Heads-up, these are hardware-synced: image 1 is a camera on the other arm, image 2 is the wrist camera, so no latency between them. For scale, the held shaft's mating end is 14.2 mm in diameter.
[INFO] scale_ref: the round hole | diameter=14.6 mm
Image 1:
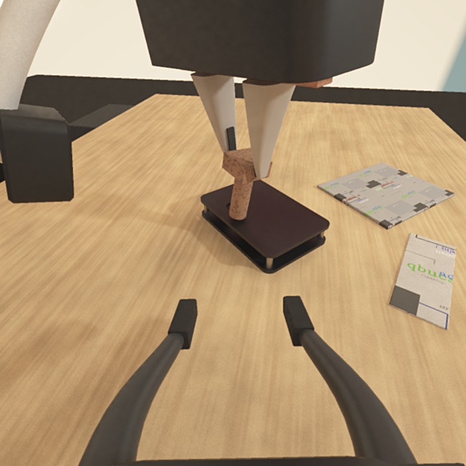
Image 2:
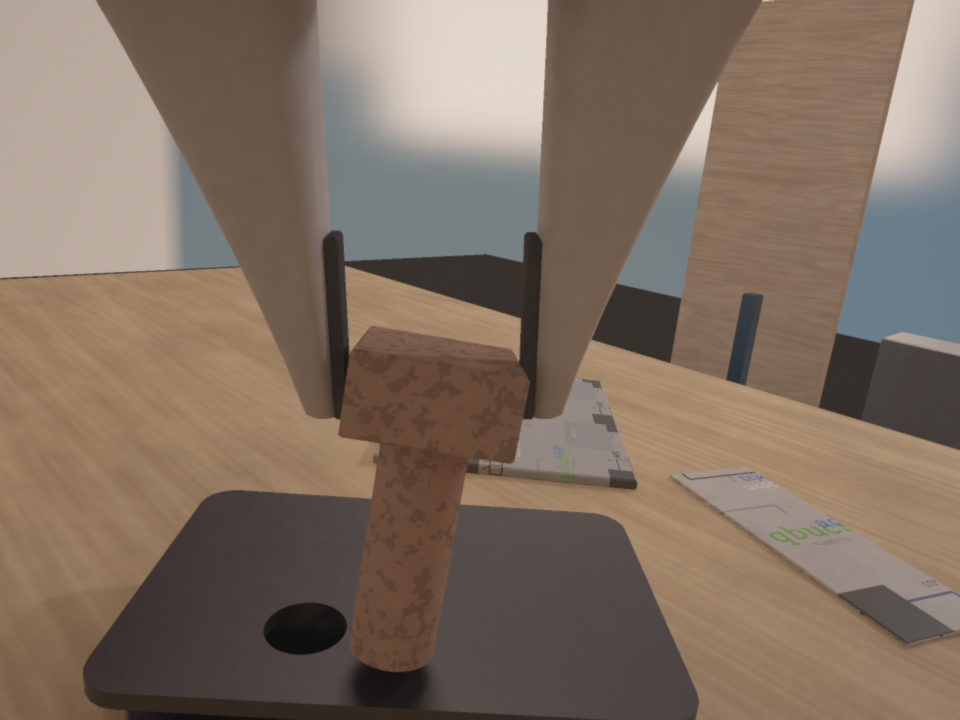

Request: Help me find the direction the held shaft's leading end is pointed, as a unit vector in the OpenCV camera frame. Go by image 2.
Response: [-0.17, 0.97, 0.18]

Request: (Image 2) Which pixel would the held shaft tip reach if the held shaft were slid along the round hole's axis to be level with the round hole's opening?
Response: (390, 663)

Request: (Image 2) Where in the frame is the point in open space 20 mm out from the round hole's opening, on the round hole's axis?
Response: (307, 527)

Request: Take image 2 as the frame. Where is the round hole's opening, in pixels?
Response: (305, 627)

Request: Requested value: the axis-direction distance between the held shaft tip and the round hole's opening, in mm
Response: 3.7 mm

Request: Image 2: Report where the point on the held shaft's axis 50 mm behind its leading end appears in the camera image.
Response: (440, 354)

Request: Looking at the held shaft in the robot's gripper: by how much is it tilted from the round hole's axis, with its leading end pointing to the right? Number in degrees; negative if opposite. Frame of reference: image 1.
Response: -8

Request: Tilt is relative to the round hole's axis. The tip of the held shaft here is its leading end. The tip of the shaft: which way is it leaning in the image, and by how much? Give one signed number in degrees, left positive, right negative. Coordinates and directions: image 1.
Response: 8°

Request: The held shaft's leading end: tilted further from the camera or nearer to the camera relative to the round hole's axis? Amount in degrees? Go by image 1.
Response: Further, 1°

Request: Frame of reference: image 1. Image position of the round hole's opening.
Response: (234, 206)

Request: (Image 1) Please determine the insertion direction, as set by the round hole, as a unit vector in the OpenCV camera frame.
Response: [0.01, 0.78, 0.63]

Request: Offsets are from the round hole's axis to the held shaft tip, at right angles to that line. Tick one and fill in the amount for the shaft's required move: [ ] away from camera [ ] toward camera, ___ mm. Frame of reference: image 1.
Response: Away from camera, 17.6 mm

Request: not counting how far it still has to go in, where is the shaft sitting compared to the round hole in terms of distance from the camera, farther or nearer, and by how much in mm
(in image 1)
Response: nearer, 17.6 mm

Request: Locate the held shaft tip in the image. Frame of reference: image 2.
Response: (391, 645)

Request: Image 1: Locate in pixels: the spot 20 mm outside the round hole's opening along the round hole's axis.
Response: (234, 186)

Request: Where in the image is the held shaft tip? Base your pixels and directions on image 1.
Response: (237, 214)

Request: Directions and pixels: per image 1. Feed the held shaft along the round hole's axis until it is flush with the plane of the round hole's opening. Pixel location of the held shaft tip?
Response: (237, 218)

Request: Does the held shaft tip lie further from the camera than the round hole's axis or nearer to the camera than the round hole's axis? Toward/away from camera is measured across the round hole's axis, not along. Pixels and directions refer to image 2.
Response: Nearer

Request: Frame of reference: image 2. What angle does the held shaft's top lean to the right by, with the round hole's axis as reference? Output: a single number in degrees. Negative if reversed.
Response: 6
